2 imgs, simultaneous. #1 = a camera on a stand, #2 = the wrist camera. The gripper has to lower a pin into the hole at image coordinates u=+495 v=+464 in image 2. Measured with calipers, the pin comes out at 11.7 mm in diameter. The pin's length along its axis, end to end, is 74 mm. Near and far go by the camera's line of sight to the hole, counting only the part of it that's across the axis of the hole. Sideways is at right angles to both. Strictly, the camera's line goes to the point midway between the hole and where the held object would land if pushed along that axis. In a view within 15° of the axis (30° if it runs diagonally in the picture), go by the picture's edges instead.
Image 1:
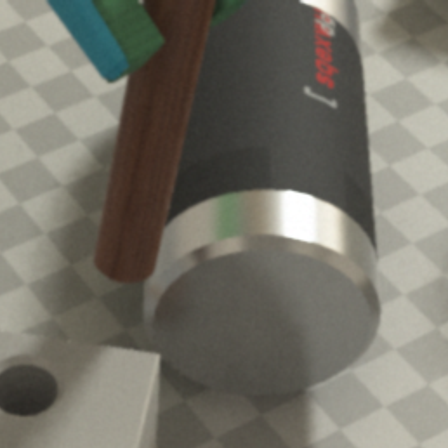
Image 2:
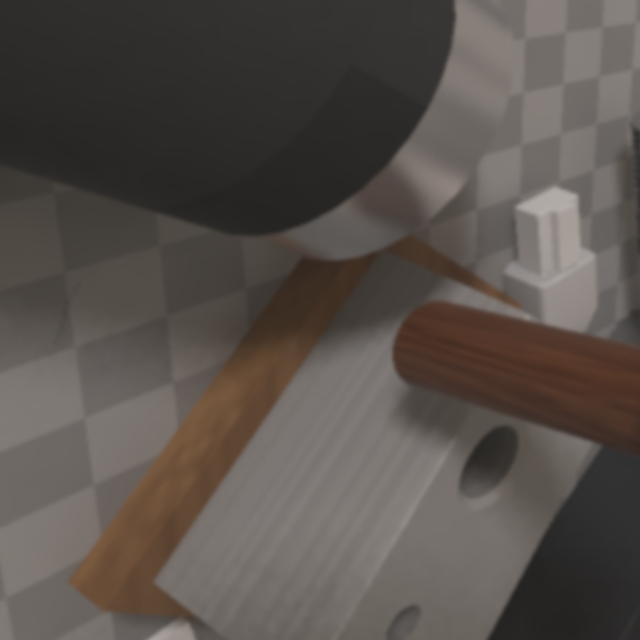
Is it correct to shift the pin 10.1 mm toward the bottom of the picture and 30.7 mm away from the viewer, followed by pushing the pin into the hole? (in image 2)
Not yet. Swing the pin's tail end 6° toward the bottom of the picture and 10° away from the viewer, pivoting on its tip. Then make that move, and push it straight in.
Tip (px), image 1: [122, 269]
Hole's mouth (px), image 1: [24, 385]
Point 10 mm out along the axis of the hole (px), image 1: [22, 347]
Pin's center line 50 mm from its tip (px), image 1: [171, 31]
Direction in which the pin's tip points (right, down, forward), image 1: [-0.14, 0.72, 0.68]
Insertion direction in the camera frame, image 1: [0.01, 0.63, 0.78]
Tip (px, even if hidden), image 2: [424, 341]
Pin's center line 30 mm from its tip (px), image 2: [586, 385]
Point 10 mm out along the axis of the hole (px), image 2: [542, 490]
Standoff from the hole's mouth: 1.0 mm
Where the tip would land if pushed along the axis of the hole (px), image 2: [419, 339]
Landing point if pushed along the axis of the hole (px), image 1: [122, 273]
